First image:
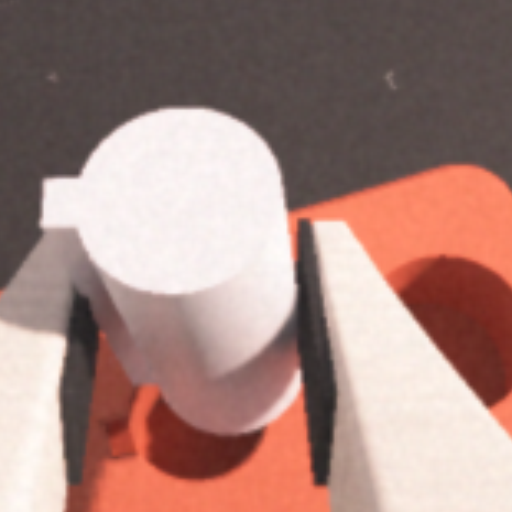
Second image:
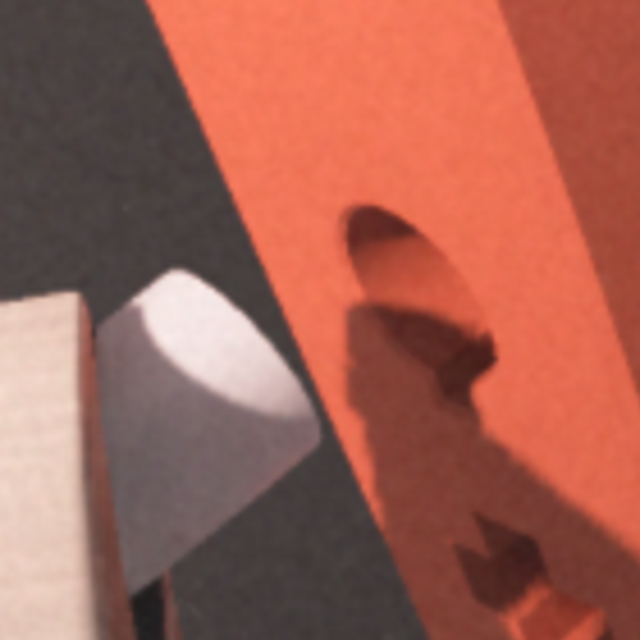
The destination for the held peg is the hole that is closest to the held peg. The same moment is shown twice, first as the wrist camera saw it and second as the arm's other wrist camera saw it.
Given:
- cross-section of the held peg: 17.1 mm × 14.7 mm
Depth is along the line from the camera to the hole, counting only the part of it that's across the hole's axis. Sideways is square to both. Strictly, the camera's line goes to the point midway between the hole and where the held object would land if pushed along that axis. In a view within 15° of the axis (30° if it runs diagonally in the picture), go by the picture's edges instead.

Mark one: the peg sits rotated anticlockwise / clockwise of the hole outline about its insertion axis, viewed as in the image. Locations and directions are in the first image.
clockwise

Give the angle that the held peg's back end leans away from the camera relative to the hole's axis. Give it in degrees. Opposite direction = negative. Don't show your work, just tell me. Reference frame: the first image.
-1.1

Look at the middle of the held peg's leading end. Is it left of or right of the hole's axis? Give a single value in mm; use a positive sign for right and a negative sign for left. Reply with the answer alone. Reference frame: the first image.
4

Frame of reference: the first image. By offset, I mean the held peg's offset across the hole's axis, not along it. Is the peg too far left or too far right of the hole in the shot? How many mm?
Right, 4 mm

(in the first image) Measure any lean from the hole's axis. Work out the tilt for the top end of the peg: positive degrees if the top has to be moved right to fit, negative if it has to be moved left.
+6.1°

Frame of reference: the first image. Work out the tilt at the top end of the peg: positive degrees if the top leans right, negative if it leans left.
-6.1°
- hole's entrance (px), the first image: x=195, y=414
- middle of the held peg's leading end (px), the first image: x=230, y=363
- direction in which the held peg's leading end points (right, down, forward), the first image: [0.13, 0.60, 0.79]
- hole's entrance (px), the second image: x=413, y=301
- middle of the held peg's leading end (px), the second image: x=240, y=360
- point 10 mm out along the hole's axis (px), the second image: x=298, y=384
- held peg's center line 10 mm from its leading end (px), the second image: x=117, y=458
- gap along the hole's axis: 13 mm
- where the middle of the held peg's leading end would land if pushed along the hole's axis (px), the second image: x=393, y=253
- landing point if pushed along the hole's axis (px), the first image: x=229, y=403

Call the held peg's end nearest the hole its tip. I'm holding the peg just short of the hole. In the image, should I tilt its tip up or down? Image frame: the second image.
Down

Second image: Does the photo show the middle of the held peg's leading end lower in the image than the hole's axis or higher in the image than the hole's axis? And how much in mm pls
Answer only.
higher, 3 mm

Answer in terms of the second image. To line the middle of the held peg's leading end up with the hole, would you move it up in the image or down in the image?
down
